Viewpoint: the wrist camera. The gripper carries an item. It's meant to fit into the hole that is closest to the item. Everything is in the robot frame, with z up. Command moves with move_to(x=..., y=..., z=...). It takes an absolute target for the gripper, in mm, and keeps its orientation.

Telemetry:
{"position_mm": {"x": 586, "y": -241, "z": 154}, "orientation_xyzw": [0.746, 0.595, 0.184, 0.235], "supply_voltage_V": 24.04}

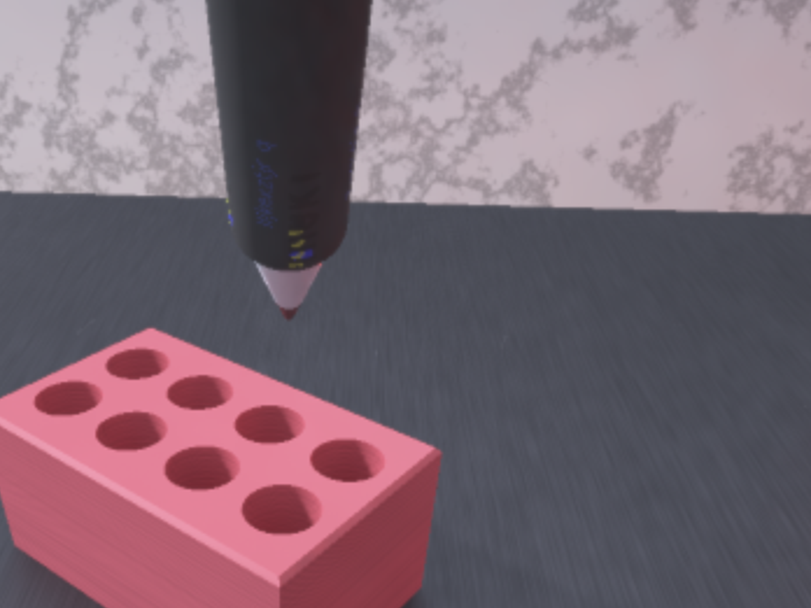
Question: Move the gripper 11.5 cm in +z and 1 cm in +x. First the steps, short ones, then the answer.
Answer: Now at {"x": 586, "y": -241, "z": 154}
Move by {"x": 10, "y": 0, "z": 115}
x: 586 + 10 = 596
y: -241 + 0 = -241
z: 154 + 115 = 269
So: move_to(x=596, y=-241, z=269)
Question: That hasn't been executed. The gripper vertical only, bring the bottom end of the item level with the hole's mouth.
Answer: move_to(x=586, y=-241, z=108)
